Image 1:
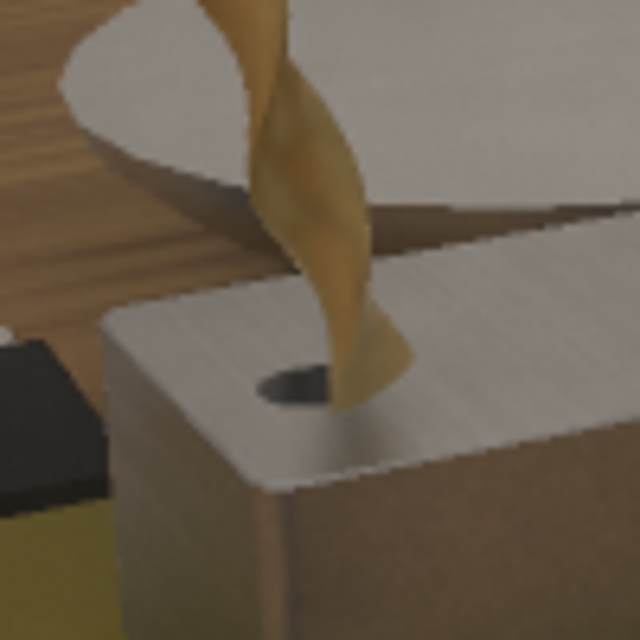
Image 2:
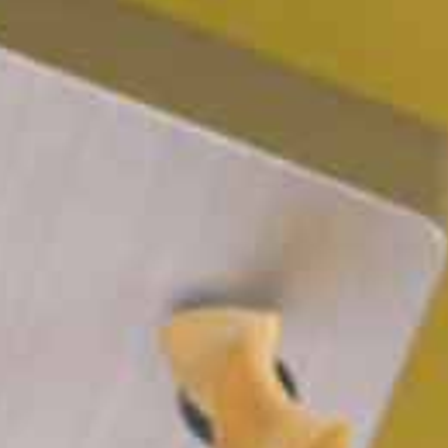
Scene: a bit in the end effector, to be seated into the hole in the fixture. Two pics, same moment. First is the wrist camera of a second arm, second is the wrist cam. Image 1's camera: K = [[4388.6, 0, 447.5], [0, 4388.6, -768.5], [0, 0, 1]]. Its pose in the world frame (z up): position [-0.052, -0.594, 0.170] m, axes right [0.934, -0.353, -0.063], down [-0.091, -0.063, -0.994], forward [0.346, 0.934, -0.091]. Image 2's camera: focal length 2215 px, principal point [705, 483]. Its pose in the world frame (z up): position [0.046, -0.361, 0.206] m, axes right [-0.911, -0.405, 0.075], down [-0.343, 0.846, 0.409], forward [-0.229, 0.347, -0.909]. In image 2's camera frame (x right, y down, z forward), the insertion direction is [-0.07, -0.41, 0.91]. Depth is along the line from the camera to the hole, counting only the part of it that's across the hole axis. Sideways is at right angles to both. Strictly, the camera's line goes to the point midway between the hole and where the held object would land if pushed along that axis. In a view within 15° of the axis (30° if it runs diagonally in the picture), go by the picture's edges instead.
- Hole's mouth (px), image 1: [313, 386]
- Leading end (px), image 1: [371, 380]
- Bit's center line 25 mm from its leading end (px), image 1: [270, 83]
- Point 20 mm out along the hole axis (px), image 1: [295, 117]
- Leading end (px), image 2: [217, 331]
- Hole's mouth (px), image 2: [237, 398]
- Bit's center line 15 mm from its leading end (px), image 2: [263, 409]
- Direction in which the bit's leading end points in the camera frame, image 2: [-0.38, -0.38, 0.84]
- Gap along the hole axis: 1.4 mm
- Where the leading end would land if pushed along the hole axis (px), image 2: [220, 324]
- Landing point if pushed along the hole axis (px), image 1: [373, 399]
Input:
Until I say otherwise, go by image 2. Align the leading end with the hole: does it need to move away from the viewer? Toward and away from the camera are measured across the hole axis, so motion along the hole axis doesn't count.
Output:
Yes
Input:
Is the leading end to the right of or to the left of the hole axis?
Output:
Left
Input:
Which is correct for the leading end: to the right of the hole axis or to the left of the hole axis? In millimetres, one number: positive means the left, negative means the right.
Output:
+2.7
